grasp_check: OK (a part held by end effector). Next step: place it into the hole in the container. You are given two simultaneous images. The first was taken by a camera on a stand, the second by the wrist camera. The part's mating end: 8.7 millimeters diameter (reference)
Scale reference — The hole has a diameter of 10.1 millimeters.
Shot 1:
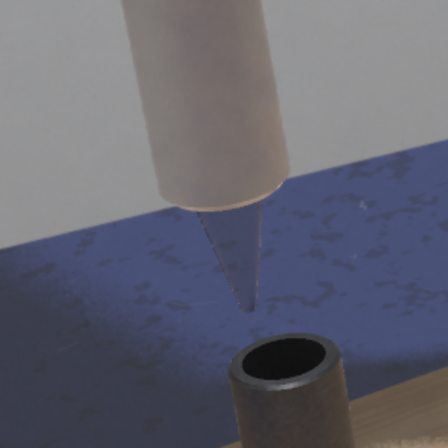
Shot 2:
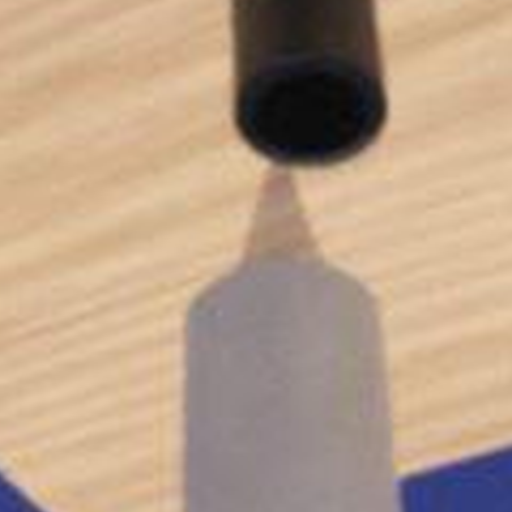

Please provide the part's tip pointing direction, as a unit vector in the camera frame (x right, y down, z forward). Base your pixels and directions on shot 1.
[0.12, 0.90, 0.41]
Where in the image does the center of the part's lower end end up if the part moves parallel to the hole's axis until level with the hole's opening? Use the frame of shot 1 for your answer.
[258, 361]
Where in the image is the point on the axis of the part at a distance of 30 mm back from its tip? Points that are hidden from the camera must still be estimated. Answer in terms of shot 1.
[205, 73]
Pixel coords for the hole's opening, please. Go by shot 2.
[311, 115]
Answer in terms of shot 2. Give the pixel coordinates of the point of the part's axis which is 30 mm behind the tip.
[288, 466]
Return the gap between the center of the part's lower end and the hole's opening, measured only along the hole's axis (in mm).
6.9 mm
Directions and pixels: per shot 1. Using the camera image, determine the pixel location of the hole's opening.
[283, 358]
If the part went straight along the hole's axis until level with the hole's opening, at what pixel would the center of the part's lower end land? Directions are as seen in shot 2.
[275, 115]
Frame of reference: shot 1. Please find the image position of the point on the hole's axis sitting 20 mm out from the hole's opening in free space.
[257, 205]
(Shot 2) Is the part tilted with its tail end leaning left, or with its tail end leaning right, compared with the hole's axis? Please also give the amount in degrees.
0°
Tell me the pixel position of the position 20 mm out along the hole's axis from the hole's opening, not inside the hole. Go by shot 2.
[322, 284]
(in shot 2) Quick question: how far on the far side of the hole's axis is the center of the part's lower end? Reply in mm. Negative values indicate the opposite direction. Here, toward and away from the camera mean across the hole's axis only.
-0.3
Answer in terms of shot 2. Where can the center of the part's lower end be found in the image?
[277, 169]
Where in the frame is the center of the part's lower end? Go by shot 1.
[248, 309]
